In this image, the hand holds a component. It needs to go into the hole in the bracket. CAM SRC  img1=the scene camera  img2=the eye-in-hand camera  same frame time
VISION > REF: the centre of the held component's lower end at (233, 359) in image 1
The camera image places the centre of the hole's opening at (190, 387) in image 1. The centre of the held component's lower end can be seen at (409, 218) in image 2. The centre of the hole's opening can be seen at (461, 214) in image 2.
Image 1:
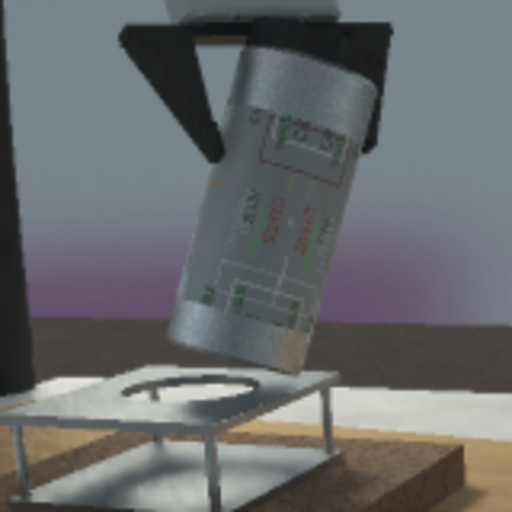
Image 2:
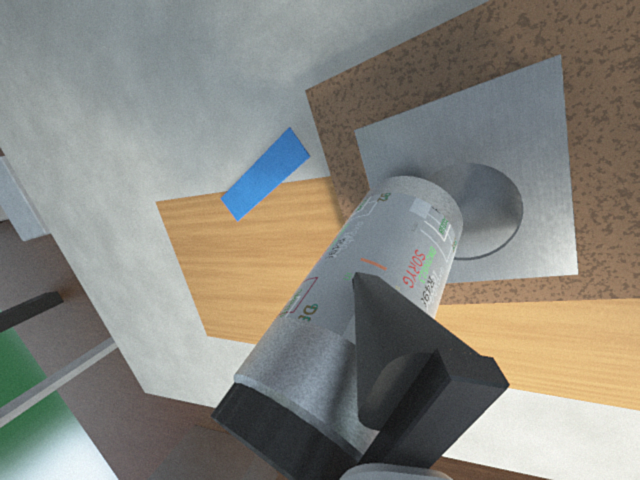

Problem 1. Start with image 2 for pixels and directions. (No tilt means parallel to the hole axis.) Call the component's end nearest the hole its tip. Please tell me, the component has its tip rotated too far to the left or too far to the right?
Too far to the right.

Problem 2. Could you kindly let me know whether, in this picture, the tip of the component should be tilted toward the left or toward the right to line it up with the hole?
The tip should be tilted toward the left.

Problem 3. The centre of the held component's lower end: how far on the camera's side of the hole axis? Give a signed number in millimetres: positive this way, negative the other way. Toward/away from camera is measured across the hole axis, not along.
-3.1

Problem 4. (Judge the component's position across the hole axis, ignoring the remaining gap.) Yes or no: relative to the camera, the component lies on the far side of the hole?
Yes

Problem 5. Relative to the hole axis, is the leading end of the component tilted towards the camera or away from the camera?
Towards

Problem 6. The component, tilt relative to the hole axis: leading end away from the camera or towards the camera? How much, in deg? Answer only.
Towards, 20°

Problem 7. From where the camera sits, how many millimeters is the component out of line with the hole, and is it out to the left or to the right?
29.7 mm, to the left

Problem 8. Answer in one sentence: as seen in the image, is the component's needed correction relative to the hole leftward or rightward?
Its needed correction is rightward.
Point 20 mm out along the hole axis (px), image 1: (187, 344)
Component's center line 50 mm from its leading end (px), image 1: (262, 250)
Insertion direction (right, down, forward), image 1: [0.04, 0.96, 0.27]
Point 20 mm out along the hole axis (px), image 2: (461, 225)
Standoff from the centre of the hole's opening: 15.4 mm
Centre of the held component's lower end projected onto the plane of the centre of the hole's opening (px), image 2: (412, 211)
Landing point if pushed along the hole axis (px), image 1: (235, 393)
